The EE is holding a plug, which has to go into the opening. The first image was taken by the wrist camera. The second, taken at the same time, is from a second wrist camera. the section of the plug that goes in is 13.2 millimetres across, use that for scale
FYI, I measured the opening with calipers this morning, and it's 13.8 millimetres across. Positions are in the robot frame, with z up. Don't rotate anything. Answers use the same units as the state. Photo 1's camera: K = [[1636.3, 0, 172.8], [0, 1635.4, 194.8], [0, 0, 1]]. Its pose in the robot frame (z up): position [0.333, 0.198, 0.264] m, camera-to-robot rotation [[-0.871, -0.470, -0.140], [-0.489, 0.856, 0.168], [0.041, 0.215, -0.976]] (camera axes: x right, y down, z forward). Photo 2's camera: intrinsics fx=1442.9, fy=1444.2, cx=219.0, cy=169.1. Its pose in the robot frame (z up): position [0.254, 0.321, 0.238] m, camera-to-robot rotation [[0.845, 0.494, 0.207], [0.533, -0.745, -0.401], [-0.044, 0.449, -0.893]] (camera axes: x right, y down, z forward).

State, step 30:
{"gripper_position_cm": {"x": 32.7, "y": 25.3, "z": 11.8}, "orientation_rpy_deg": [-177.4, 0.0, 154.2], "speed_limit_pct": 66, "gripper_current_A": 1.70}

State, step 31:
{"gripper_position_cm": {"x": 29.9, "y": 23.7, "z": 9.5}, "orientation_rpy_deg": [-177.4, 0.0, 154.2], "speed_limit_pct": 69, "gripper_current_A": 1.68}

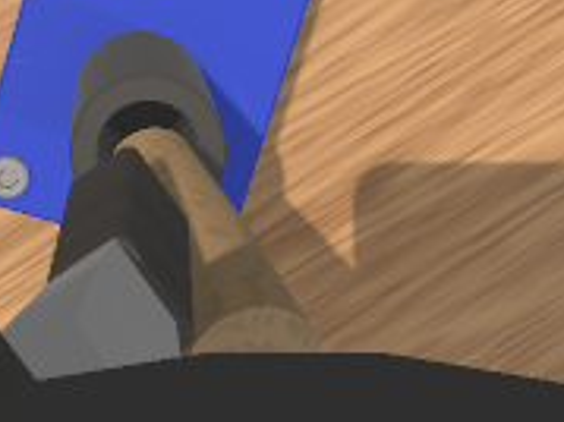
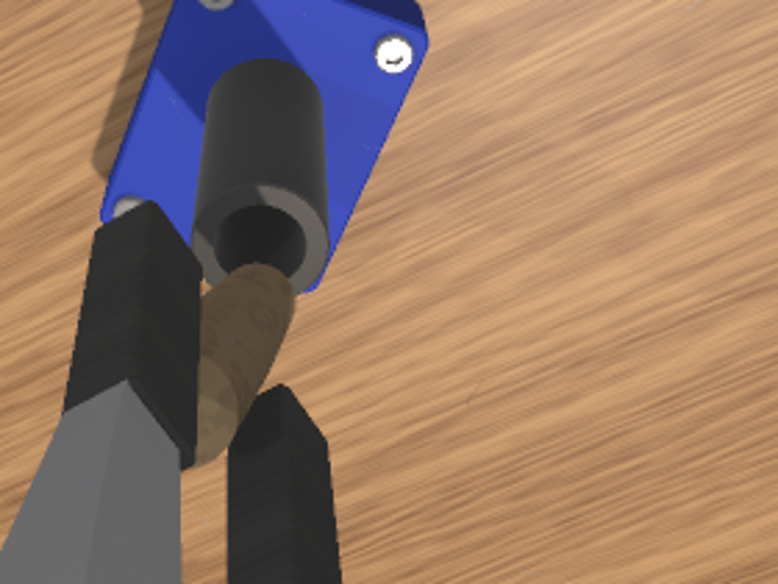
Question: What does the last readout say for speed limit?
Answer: 69%

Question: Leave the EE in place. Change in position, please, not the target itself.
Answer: {"x": 0.0, "y": 0.0, "z": 0.0}
